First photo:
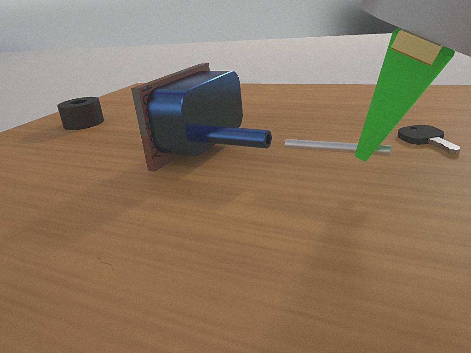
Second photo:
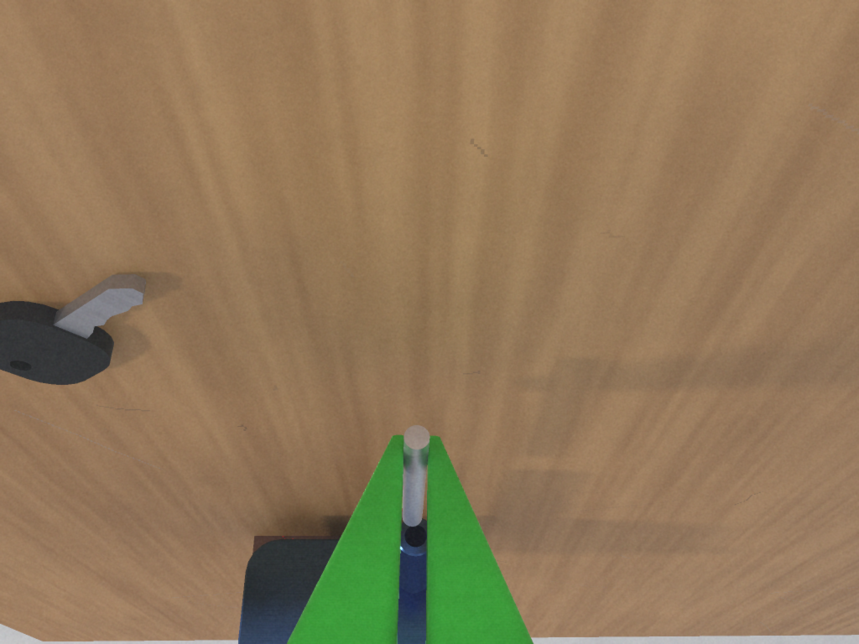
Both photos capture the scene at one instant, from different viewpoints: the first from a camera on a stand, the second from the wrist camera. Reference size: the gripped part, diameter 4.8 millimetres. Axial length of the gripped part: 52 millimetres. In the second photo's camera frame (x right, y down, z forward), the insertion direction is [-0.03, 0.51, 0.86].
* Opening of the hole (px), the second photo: (415,535)
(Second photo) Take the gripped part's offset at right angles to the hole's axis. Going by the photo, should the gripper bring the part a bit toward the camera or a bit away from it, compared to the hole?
A bit toward the camera, 1.8 mm.
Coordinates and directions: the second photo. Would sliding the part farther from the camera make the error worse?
Yes
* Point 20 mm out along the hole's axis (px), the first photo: (304,142)
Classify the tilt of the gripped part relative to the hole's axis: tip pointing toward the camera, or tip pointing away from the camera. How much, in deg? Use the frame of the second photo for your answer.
1° away
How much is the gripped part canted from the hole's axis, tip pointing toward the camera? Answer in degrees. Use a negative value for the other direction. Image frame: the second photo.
-1
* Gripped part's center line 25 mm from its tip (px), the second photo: (414,483)
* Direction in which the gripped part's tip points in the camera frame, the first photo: [-0.87, -0.10, 0.49]
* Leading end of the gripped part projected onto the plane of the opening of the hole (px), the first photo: (269,142)
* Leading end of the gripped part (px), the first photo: (286,143)
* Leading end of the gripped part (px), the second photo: (412,516)
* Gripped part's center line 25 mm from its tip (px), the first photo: (333,146)
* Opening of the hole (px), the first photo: (268,139)
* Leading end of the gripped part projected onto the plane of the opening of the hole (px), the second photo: (411,528)
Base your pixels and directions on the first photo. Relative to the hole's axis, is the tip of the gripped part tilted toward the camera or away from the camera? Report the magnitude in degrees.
1° away
